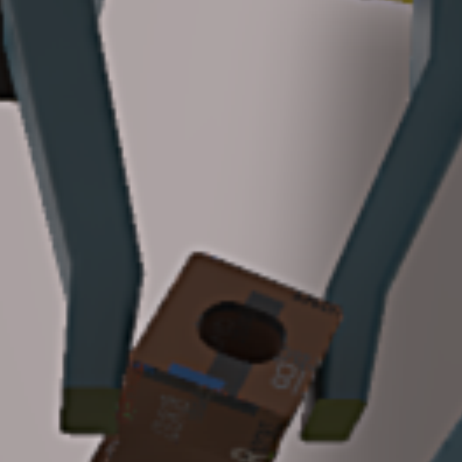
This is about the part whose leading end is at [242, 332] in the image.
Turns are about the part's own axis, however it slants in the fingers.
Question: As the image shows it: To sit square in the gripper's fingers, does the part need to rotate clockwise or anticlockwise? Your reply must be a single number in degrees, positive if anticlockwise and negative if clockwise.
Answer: 19
